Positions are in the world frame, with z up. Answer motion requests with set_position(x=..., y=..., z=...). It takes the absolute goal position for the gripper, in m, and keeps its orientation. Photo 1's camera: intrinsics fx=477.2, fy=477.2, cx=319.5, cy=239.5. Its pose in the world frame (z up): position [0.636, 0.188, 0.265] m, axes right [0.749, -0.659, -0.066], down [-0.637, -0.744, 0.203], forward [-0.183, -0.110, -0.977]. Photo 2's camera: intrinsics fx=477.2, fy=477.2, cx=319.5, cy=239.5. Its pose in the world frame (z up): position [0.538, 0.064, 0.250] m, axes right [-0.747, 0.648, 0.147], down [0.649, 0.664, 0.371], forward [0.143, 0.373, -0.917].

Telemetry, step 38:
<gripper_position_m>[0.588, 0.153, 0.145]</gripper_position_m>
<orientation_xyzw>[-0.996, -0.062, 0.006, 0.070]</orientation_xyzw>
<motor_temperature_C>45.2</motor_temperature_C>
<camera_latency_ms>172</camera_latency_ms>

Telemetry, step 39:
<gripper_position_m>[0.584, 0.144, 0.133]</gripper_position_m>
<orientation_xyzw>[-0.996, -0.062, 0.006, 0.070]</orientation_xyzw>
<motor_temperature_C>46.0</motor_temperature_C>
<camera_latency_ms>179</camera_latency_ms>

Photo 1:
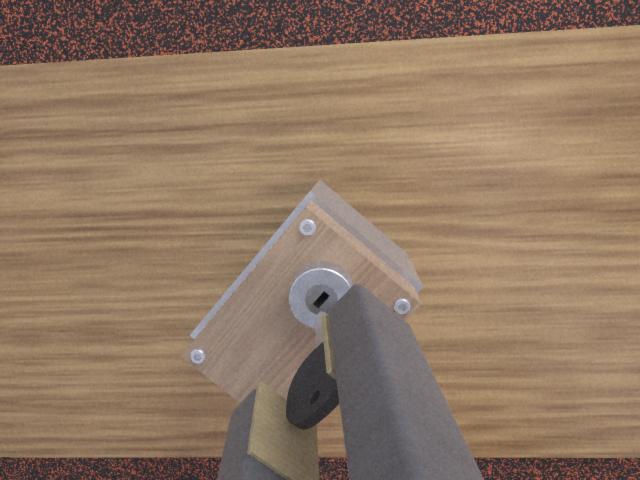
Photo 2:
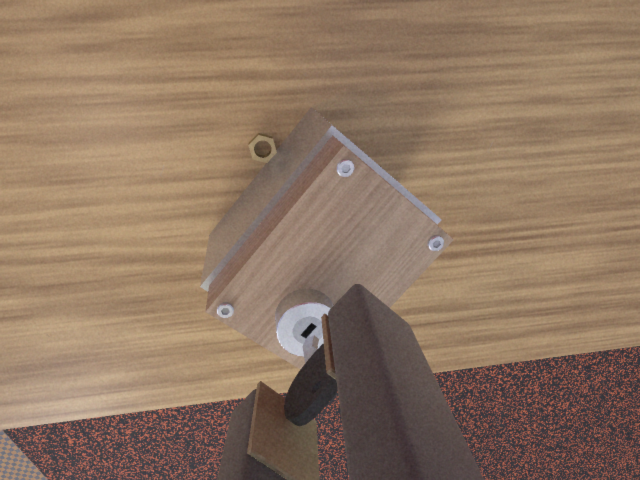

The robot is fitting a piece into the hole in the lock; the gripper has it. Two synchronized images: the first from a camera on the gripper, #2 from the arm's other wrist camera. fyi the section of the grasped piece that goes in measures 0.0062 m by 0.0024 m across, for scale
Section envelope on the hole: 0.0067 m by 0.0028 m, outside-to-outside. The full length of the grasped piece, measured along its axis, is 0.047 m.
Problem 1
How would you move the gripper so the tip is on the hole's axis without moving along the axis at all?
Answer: set_position(x=0.585, y=0.146, z=0.133)
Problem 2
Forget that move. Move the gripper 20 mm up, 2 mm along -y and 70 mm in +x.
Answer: set_position(x=0.654, y=0.142, z=0.153)
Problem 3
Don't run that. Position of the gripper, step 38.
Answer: [0.588, 0.153, 0.145]
